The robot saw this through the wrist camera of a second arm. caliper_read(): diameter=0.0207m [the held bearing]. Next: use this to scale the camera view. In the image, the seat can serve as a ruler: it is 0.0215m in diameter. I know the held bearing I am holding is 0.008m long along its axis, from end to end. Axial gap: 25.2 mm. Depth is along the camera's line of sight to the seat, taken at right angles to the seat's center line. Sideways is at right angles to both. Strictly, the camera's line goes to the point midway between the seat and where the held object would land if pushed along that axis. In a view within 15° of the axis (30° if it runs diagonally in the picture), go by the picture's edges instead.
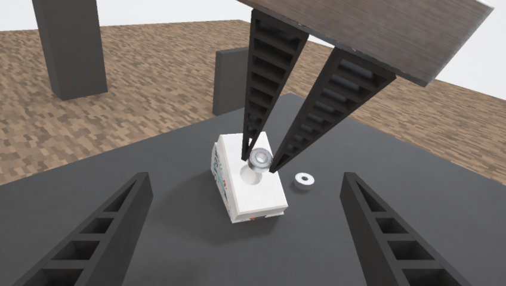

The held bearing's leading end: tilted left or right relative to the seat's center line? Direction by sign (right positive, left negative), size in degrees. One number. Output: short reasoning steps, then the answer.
Leading end at (258, 162)
10 mm back along its center line: (262, 156)
If it were straight, that would be at (262, 156)
The difference has a component of 0.0 px right
At about 1.2 px/mm, that's 0.0 / 1.2 = 0.0 mm
Its back end leans asin(0.0 / 10) = 0° that way
So: 0
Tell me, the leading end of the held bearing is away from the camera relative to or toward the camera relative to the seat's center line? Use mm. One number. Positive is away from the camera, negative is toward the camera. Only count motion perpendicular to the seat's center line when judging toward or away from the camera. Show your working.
Leading end at (258, 162), seat at (251, 174)
Gap along the axis ≈ 25.2 mm
Pushed straight in, it lands at (251, 174)
Its miss has a component of 0.0 px away from the camera
Scale that way ≈ 0.94 px/mm
Offset = 0.0 / 0.94 = 0.0 mm
So: 0.0
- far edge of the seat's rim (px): (256, 166)
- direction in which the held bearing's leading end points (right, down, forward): [-0.27, 0.51, 0.82]
